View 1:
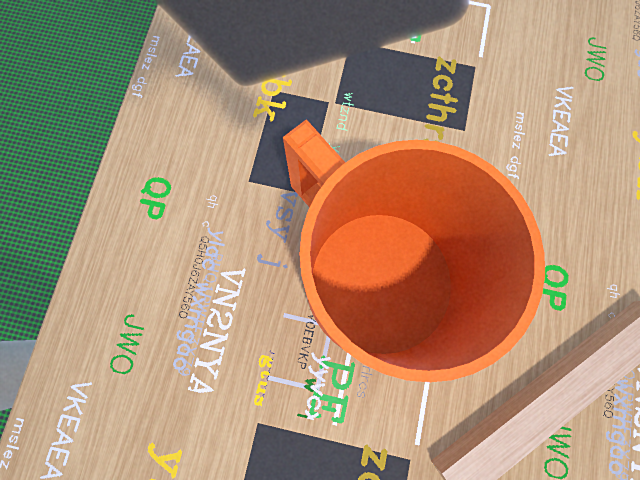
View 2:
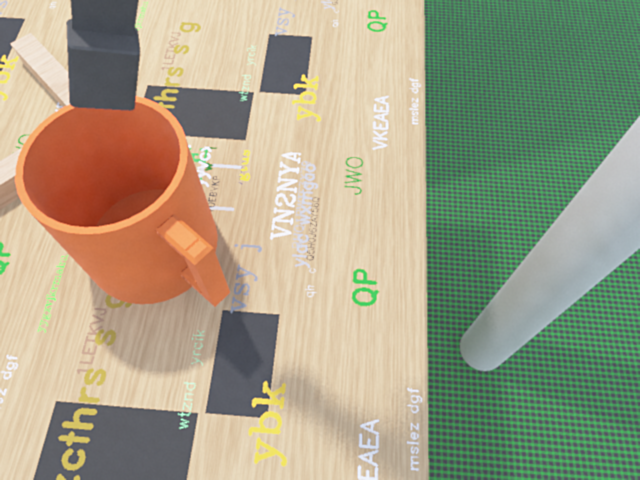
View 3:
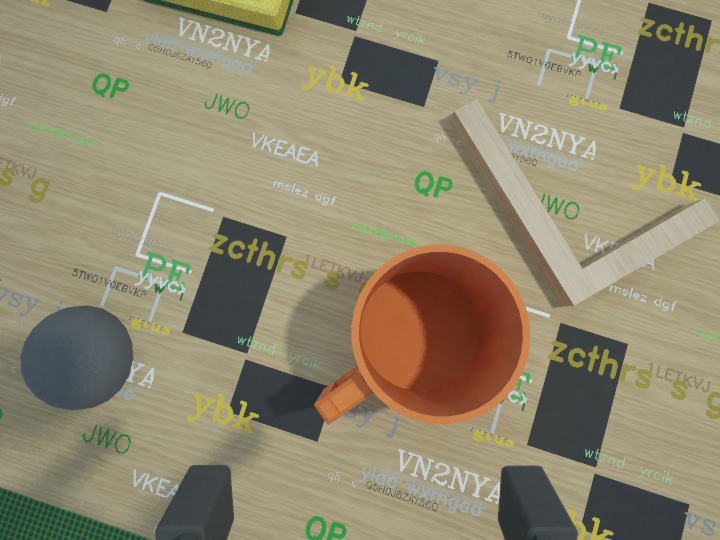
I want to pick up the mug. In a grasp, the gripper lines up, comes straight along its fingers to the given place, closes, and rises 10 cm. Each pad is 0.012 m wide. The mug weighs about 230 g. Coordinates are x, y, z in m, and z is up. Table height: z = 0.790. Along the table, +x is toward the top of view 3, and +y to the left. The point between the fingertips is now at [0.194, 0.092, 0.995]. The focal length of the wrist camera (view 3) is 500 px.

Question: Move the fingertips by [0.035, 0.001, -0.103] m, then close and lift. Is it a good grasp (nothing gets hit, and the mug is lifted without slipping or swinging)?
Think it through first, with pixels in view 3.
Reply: Open fingertips: [294, 332] and [432, 332]
Their height above the table: 0.102 m
Way in: clear.
Between the pads: nothing. They close 0.009 m short of it.
Answer: No.
